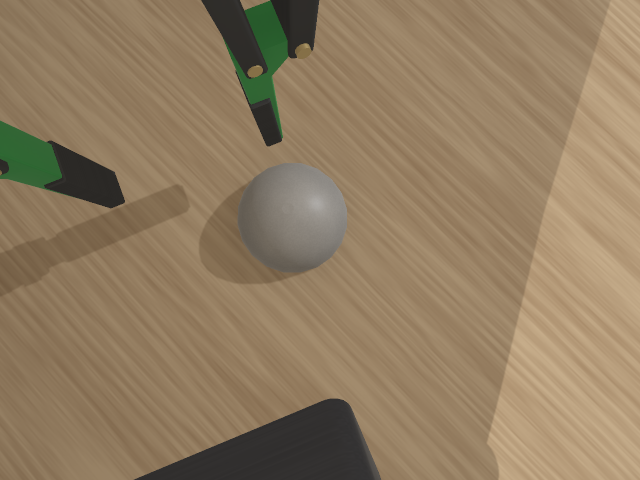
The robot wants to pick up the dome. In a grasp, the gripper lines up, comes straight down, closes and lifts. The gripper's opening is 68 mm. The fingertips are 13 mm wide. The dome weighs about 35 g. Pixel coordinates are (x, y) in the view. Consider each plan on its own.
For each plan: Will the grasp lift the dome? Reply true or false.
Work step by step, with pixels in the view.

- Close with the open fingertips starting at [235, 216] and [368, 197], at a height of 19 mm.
Way in: clear.
The fingers overlap it by 11 mm from their tips.
They meet a corner or a slope.
That's too steep for friction to hold.
Answer: false

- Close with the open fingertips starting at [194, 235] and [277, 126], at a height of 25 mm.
Way in: clear.
Between the pads: nothing. They close 6 mm short of it.
Answer: false
